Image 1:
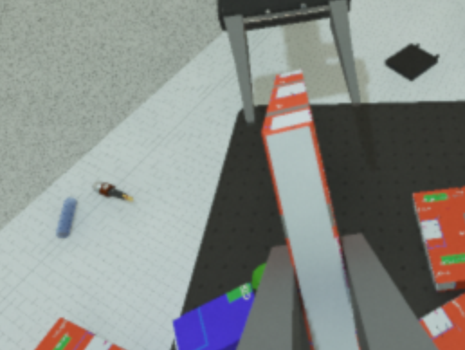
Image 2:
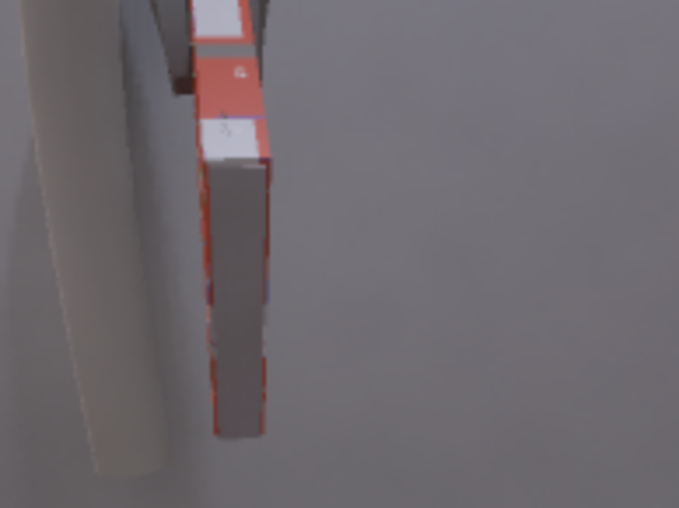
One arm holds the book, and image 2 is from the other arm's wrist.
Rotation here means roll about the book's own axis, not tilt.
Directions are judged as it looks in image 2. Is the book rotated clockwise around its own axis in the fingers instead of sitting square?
Yes
